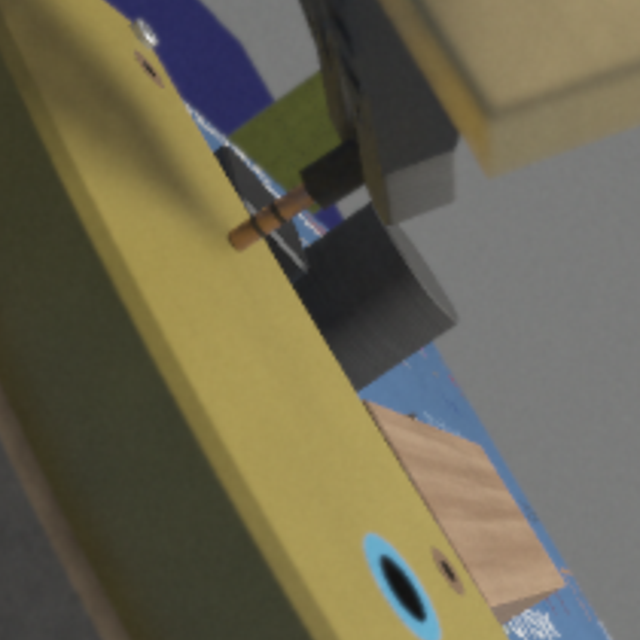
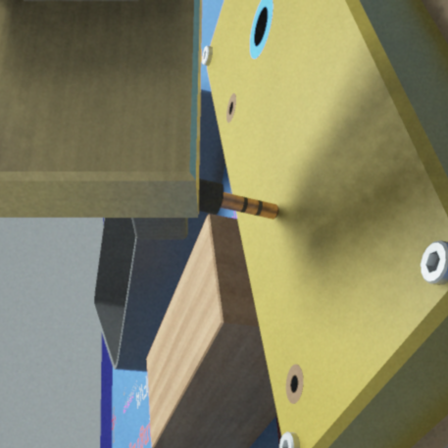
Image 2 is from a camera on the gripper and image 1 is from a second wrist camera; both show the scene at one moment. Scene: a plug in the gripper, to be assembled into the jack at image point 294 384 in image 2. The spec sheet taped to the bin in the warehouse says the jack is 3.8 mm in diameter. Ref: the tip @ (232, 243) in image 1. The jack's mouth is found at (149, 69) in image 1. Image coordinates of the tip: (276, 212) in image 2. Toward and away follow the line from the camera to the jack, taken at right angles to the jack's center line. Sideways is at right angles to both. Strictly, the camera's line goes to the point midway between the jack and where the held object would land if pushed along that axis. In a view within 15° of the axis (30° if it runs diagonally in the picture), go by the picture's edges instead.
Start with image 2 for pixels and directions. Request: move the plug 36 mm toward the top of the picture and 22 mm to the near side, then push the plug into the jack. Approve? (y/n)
No. That move goes the wrong way. Tilt the plug's rear end 3° toward the bottom of the picture, pivoting on its tip. Move the plug 36 mm toward the bottom of the picture and 22 mm to the near side. Then guide it straight in.
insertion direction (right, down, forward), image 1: [-0.83, 0.55, 0.13]
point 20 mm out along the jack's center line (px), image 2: (201, 376)
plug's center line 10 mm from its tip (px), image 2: (235, 203)
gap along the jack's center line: 0 mm
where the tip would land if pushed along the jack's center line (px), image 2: (277, 212)
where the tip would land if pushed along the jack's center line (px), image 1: (231, 244)
